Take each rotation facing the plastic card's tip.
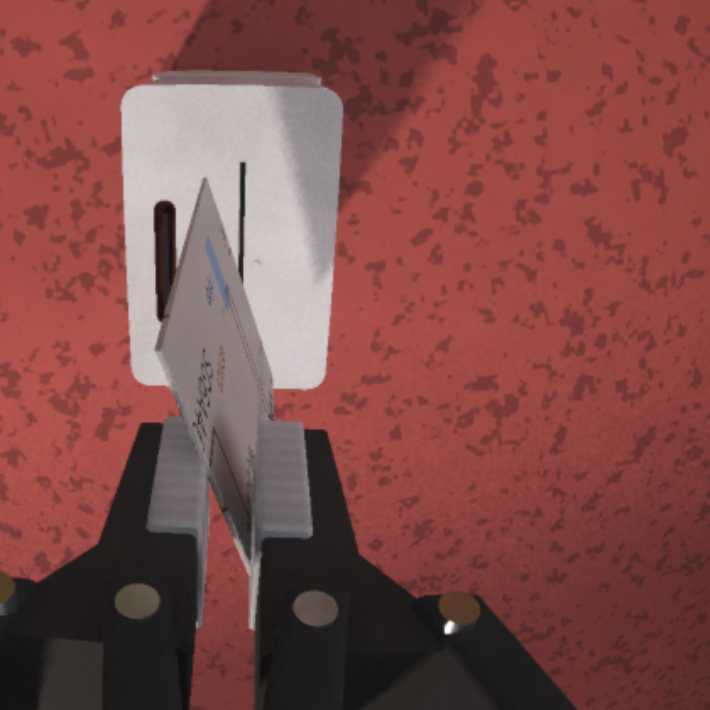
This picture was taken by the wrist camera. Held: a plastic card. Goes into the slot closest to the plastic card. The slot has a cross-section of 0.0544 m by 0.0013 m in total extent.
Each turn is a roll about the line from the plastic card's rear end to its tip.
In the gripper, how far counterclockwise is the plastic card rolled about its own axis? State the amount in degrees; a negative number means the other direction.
-19
